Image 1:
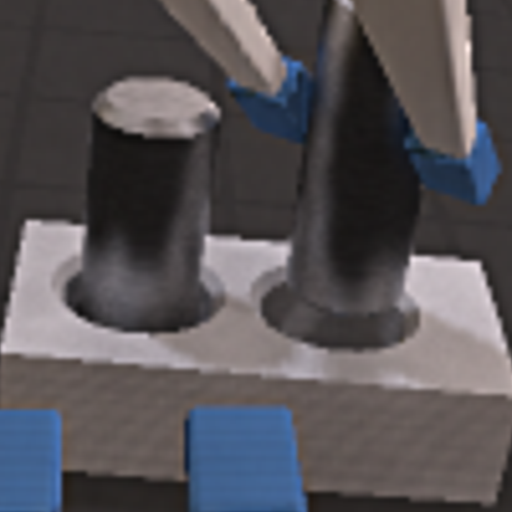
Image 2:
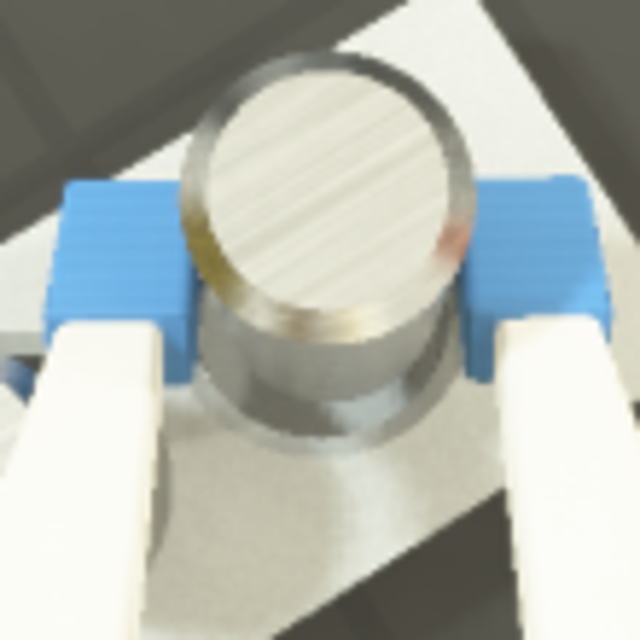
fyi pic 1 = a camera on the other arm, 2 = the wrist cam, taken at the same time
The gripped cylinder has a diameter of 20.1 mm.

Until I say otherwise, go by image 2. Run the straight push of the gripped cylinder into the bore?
Yes. It's lined up and straight, so push it straight in.
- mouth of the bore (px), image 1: [335, 304]
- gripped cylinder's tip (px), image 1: [342, 292]
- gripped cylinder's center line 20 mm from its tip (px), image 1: [360, 186]
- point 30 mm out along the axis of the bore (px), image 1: [362, 144]
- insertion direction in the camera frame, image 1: [-0.10, 0.85, 0.51]
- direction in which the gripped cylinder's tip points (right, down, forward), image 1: [-0.10, 0.85, 0.52]
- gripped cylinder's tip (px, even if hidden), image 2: [330, 295]
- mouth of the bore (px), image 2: [320, 300]
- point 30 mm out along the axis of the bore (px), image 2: [318, 251]
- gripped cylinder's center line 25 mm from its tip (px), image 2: [329, 255]
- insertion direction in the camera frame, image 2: [-0.04, 0.25, 0.97]
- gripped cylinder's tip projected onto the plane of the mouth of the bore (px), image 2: [330, 299]
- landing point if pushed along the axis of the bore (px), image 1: [340, 306]
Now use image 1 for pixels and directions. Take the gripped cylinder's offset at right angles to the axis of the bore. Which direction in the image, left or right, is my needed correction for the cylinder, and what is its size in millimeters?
Left, 0.9 mm
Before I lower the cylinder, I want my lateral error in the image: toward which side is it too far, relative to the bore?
The right.
